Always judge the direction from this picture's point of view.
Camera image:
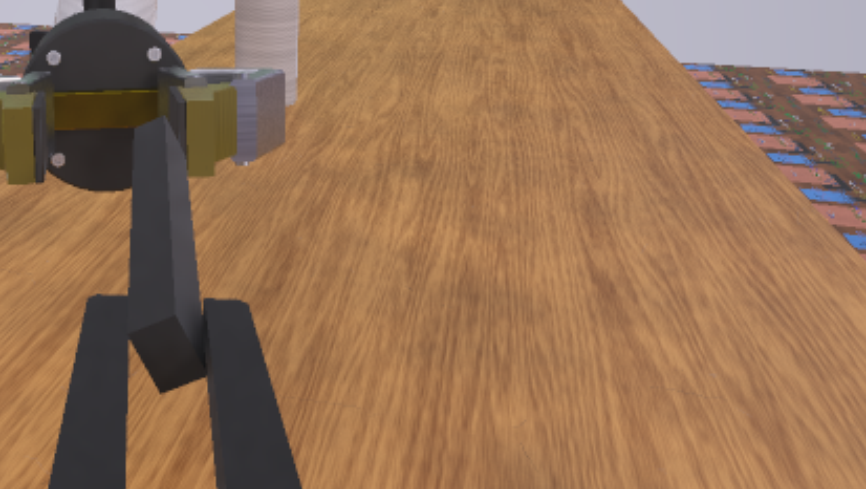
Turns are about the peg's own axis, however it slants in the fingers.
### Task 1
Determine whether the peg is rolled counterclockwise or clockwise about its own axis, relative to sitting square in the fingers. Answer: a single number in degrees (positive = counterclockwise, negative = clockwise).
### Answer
+28
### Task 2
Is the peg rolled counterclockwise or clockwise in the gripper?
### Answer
counterclockwise
